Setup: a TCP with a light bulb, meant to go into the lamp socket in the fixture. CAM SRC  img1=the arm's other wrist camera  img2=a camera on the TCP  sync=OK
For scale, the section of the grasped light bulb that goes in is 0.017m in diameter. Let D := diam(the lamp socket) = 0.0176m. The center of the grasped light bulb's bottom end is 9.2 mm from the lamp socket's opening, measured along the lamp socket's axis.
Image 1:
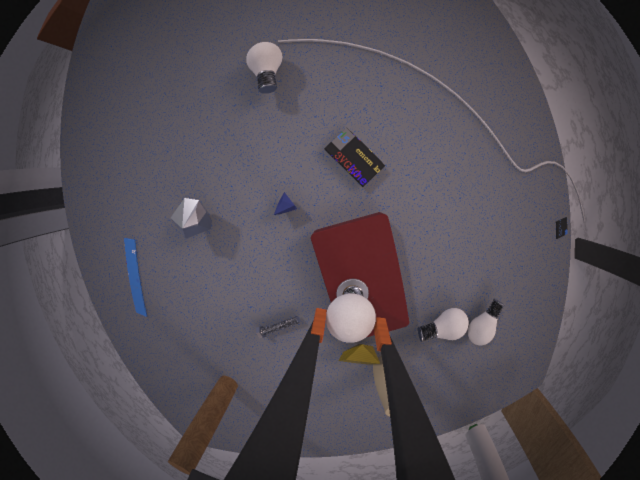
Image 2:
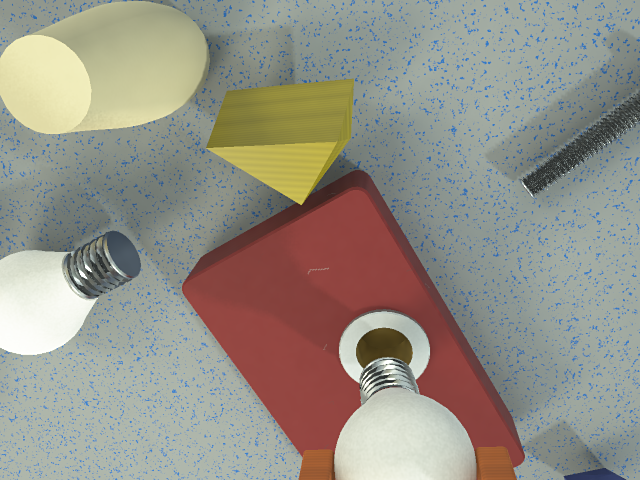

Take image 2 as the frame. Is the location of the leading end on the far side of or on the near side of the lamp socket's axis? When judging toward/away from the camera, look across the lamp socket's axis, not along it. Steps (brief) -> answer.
Image 2: leading end at (386, 380), lamp socket at (384, 352)
Image 1: leading end at (353, 294), lamp socket at (352, 294)
Let g be the gap along the axis, d the offset away from image 2's camera, and s the offset to the right in image 2
s ≈ 0.5 mm
In image 2 it looks 8.2 mm out along the axis: 0.52 g + 0.86 d = 8.2
In image 1 it looks 0.4 mm out along the axis: 0.42 g - 0.85 d - 0.3 s = 0.4
Solving: g = 9.3 mm, d = 3.9 mm
=> far side
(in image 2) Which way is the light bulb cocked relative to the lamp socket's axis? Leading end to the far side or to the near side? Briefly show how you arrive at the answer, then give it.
If it were straight, the light bulb would be seen about 34° from end-on
It's seen about 32° from end-on
Its rear end leans 34 - 32 = 2° to the near side, so its leading end points to the far side
=> far side
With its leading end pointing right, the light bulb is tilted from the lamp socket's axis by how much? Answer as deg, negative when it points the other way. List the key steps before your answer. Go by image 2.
Leading end at (386, 380)
30 mm back along its center line: (400, 444)
If it were straight, that would be at (388, 448)
The difference has a component of 11.9 px right
At about 3.99 px/mm, that's 11.9 / 3.99 = 3.0 mm
Its rear end leans asin(3.0 / 30) = 6° that way, so its leading end points left
=> -6
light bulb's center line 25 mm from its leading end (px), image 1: (351, 309)
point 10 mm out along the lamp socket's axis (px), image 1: (353, 299)
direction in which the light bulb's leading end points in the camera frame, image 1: [0.19, -0.20, 0.96]
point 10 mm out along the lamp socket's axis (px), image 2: (384, 370)
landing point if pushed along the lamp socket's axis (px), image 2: (386, 363)
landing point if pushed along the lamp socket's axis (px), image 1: (353, 290)
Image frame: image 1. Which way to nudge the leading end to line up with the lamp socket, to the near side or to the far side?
far side
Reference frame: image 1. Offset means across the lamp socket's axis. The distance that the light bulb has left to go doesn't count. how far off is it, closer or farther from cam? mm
closer, 3.9 mm
